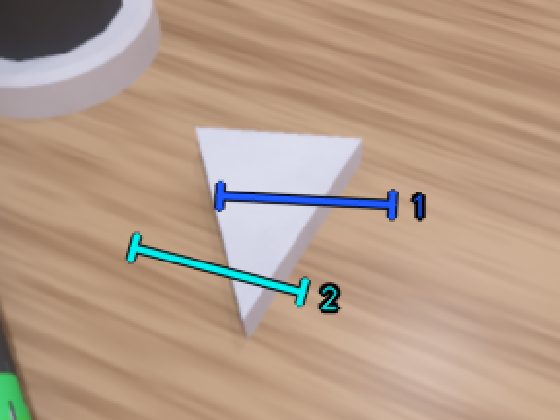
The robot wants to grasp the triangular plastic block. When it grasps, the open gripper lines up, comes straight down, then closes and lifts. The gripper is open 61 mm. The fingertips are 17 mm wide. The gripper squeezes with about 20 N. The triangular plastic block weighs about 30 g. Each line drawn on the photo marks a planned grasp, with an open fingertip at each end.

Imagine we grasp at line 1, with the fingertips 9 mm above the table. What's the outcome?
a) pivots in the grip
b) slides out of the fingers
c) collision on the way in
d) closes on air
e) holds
c
